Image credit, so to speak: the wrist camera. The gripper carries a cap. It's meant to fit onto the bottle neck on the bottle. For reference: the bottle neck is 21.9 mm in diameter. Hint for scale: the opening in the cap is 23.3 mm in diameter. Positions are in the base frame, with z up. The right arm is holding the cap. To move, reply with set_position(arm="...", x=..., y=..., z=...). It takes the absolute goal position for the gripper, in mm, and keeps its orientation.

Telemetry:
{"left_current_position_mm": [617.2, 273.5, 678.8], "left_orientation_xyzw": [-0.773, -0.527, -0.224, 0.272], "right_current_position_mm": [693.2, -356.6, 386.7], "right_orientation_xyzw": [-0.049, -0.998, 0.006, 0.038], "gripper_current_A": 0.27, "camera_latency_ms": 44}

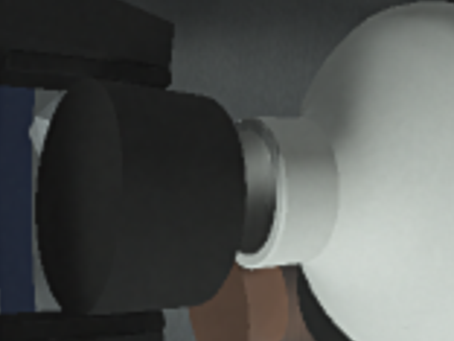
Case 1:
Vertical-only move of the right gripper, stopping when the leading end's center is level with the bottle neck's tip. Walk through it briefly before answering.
Now at [693.2, -356.6, 386.7]
Move by [0.0, 0.0, -10.4]
x: 693.2 + 0.0 = 693.2
y: -356.6 + 0.0 = -356.6
z: 386.7 - 10.4 = 376.3
Answer: set_position(arm="right", x=693.2, y=-356.6, z=376.3)
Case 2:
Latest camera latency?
44 ms
